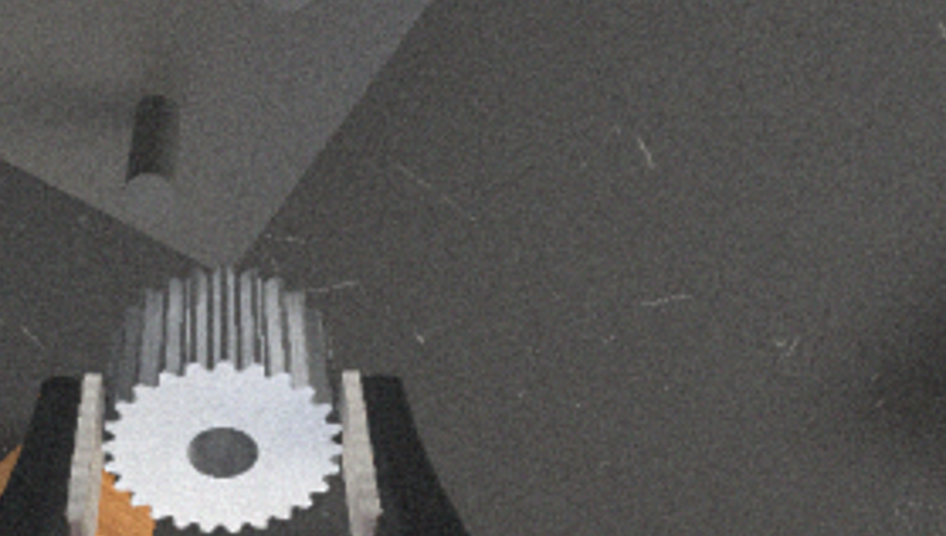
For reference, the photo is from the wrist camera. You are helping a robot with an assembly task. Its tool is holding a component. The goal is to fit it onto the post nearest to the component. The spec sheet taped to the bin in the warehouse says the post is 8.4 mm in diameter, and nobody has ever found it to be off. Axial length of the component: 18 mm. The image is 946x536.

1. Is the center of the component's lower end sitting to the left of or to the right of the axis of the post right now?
Right
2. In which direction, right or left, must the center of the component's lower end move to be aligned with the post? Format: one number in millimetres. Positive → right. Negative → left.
-11.6
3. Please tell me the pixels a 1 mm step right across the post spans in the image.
6.2
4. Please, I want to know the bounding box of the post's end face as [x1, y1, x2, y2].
[123, 174, 175, 220]
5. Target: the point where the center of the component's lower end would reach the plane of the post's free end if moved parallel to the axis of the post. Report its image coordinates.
(221, 195)
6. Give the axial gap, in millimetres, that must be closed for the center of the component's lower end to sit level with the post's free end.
42.6 mm
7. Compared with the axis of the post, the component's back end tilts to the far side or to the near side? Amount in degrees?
Far side, 2°
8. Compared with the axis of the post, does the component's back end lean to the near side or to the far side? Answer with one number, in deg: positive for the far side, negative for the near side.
2
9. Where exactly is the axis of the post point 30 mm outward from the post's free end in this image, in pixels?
(138, 303)
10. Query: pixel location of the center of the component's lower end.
(221, 355)
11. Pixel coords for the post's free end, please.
(149, 197)
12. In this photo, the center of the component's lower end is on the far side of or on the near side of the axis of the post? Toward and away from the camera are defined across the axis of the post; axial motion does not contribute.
Near side
